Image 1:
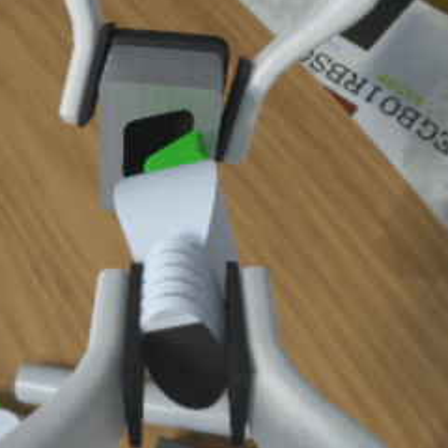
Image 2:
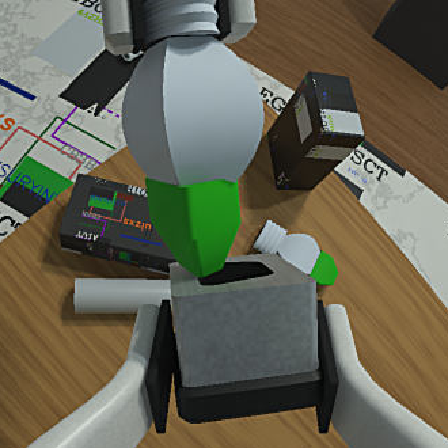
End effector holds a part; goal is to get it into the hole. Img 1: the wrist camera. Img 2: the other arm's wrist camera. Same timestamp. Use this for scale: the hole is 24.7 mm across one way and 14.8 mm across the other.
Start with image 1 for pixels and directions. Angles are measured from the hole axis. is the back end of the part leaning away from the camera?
no

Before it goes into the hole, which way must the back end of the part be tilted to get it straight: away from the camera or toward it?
The back end must be tilted 8° away from the camera.

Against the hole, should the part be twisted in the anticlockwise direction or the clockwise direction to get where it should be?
clockwise

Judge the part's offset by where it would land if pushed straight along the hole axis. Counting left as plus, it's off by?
-6 mm

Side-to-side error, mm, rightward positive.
6 mm

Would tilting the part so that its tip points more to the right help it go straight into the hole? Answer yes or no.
yes
